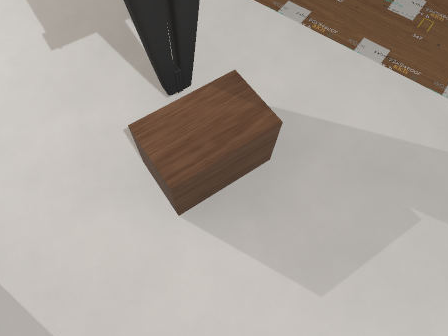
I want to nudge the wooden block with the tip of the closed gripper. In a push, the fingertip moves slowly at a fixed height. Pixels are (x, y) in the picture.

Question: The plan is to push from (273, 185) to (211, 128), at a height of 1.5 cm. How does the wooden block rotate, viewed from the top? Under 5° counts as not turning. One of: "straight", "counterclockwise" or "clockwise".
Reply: counterclockwise
